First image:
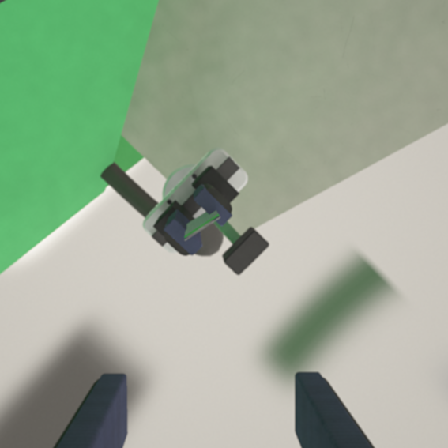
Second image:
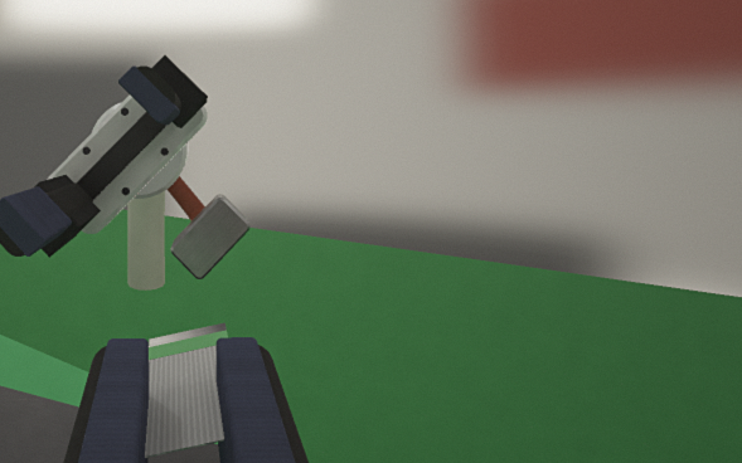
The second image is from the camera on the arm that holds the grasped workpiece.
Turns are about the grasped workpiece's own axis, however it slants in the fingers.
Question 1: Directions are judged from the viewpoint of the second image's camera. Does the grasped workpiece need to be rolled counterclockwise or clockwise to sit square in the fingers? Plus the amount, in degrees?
12° clockwise
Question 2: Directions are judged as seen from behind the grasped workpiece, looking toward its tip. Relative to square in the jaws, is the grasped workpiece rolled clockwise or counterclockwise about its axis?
Counterclockwise
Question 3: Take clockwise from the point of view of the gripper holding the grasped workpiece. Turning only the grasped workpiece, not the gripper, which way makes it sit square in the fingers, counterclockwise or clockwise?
Clockwise
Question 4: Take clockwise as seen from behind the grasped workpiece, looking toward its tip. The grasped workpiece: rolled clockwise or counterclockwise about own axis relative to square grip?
Counterclockwise
